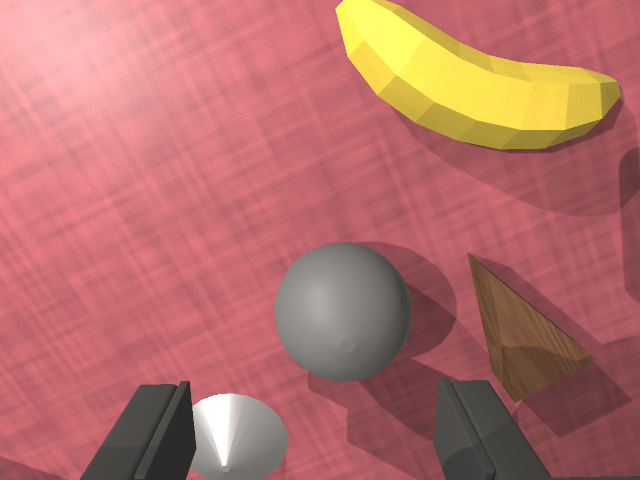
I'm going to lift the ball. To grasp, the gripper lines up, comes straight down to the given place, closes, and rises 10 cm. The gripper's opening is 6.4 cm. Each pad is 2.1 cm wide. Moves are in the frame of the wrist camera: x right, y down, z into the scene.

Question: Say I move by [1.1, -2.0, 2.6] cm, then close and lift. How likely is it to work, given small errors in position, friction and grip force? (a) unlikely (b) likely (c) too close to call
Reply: c
